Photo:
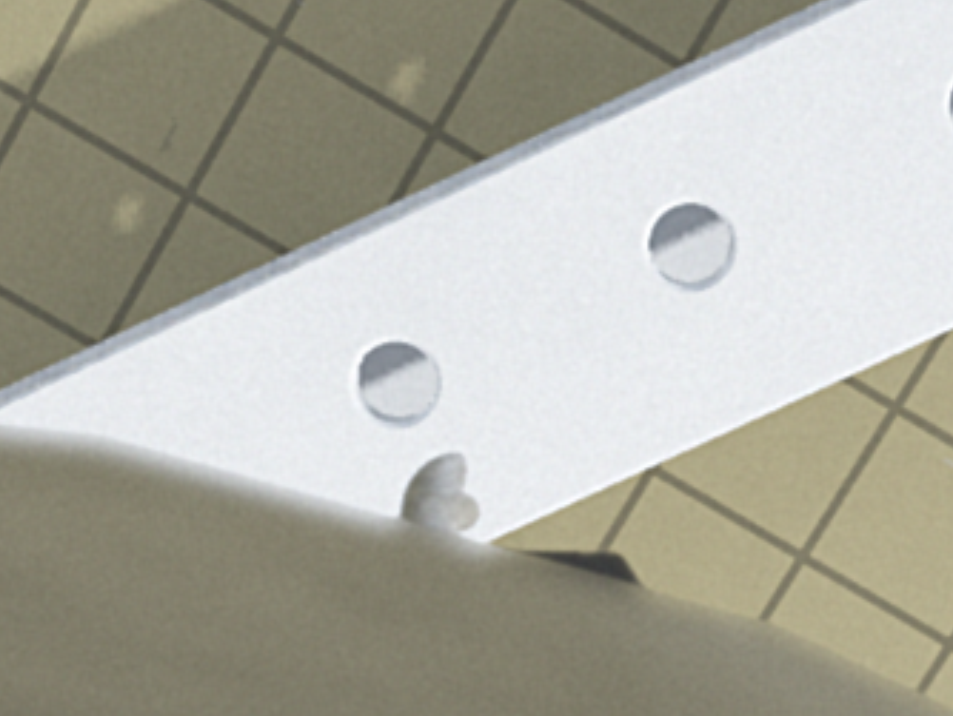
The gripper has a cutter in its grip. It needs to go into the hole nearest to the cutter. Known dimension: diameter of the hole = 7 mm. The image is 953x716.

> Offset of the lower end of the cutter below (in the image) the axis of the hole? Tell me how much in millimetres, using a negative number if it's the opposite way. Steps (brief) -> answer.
Leading end at [446, 487], hole at [395, 383]
Gap along the axis ≈ 29.6 mm
Pushed straight in, it lands at [464, 422]
Its miss has a component of 39.4 px down in the image
Scale that way ≈ 11.73 px/mm
Offset = 39.4 / 11.73 = 3.4 mm
=> 3.4
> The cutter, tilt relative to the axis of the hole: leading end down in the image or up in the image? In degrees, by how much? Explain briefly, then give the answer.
Leading end at [446, 487]
10 mm back along its center line: [439, 513]
If it were straight, that would be at [439, 513]
The difference has a component of 0.0 px down in the image
At about 13.86 px/mm, that's 0.0 / 13.86 = 0.0 mm
Its rear end leans asin(0.0 / 10) = 0° that way
=> 0 degrees
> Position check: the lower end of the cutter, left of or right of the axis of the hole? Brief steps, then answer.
Leading end at [446, 487], hole at [395, 383]
Gap along the axis ≈ 29.6 mm
Pushed straight in, it lands at [464, 422]
Its miss has a component of 68.6 px right
Scale that way ≈ 11.84 px/mm
Offset = 68.6 / 11.84 = 5.8 mm
=> right
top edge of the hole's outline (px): [394, 341]
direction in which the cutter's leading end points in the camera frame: [0.00, -0.22, 0.97]
